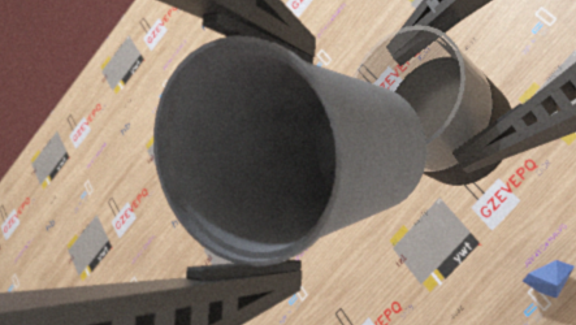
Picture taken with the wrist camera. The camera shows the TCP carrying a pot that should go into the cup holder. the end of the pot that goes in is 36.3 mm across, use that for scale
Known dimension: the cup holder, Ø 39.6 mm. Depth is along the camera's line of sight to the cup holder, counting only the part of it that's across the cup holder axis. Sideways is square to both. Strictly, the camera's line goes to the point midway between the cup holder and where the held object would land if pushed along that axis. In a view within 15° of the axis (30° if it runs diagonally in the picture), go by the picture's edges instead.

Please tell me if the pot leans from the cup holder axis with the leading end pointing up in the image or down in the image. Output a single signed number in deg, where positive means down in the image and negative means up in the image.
-13
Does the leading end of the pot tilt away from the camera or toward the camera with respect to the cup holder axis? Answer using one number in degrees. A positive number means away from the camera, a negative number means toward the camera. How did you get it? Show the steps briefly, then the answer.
Leading end at [369, 149]
30 mm back along its center line: [302, 152]
If it were straight, that would be at [291, 112]
The difference has a component of 23.1 px toward the camera
At about 3.13 px/mm, that's 23.1 / 3.13 = 7.4 mm
Its back end leans asin(7.4 / 30) = 14° that way, so its leading end points away from the camera
So: 14
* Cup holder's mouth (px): [403, 89]
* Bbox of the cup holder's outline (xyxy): [351, 29, 460, 150]
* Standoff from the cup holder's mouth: 9.6 mm
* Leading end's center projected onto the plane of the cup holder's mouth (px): [388, 158]
